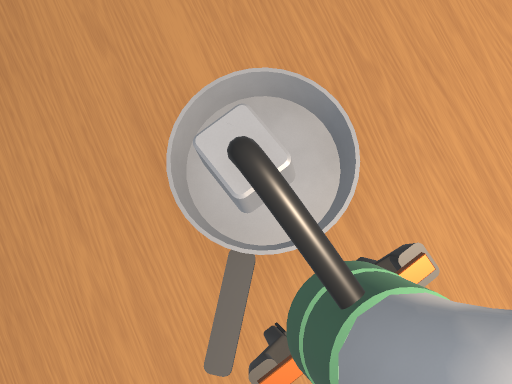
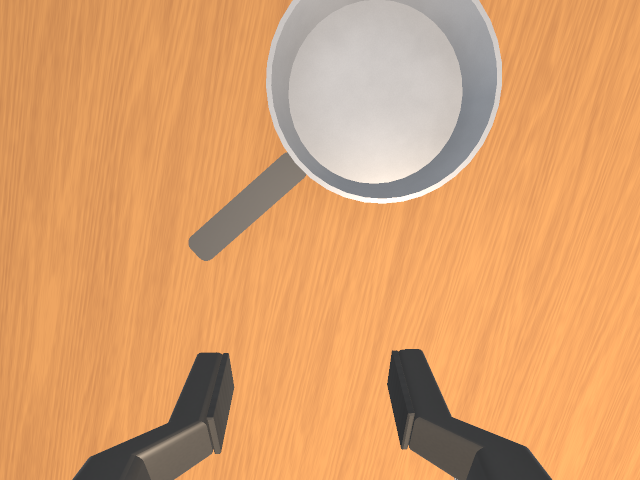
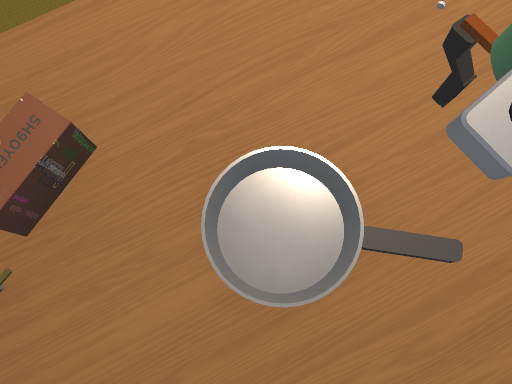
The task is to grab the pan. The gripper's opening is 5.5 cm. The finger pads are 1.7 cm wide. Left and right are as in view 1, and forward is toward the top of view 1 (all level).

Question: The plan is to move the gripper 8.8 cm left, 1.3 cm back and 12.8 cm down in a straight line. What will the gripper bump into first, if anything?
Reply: Nothing
